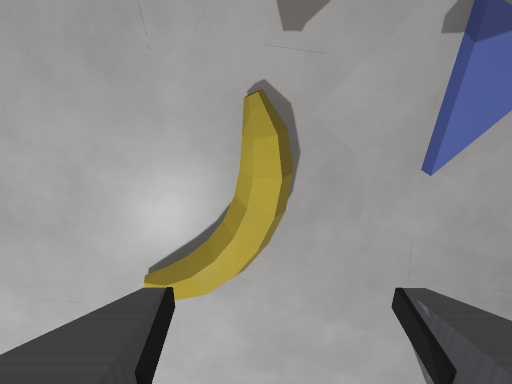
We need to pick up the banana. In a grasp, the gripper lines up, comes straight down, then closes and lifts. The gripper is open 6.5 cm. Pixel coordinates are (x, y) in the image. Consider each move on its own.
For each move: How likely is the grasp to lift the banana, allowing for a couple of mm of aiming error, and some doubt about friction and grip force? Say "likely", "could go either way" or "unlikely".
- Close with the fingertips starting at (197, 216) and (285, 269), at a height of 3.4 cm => unlikely
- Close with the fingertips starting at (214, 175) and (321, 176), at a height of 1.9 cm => could go either way
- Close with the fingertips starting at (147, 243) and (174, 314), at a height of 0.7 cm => likely
